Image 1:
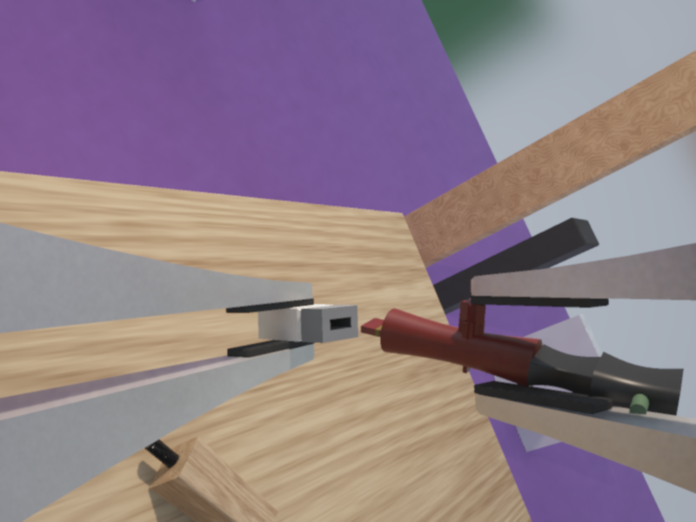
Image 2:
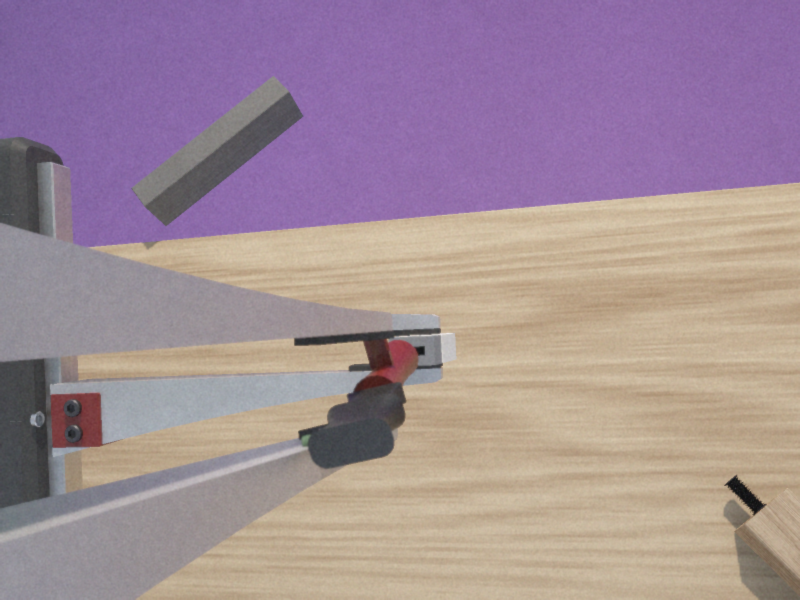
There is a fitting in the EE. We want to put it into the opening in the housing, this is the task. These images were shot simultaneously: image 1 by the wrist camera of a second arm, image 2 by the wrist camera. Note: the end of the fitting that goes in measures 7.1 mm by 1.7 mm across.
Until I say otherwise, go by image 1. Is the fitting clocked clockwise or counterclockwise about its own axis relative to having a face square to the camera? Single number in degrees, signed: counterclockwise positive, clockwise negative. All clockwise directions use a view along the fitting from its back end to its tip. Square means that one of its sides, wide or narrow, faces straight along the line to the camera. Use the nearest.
22
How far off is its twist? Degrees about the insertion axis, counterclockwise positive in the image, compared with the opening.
+10
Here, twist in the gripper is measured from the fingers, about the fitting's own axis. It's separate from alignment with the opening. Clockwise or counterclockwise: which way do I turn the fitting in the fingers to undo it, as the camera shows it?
clockwise
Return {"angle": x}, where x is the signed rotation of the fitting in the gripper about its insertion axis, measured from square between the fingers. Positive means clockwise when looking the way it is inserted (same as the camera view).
{"angle": -11}
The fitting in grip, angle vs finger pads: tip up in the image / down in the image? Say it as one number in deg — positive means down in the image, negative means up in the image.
-11
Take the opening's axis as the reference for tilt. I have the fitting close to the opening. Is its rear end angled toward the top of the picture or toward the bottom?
Bottom
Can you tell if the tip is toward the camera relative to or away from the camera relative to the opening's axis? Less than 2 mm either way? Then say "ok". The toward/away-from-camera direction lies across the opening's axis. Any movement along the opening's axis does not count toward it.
ok
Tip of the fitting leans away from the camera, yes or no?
No
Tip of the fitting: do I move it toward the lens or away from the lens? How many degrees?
Away from the lens, 12°
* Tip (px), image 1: (367, 324)
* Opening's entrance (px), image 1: (340, 323)
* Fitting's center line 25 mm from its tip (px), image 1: (466, 347)
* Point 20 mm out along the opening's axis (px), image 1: (407, 326)
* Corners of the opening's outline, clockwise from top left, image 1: (329, 319), (350, 316), (351, 327), (330, 330)
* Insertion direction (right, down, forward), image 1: [-0.77, 0.03, 0.64]
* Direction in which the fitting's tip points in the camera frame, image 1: [-0.87, -0.16, 0.48]
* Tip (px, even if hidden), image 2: (401, 353)
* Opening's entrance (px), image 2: (411, 351)
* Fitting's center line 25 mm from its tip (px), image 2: (387, 379)
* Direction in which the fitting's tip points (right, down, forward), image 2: [0.14, -0.17, 0.97]
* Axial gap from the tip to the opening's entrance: 8.4 mm
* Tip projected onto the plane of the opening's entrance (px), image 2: (411, 351)
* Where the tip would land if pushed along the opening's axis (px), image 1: (340, 323)
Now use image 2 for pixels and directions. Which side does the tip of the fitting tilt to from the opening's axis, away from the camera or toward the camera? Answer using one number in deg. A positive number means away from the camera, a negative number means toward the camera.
9
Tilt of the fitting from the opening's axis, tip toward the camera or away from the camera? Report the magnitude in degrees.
9° away
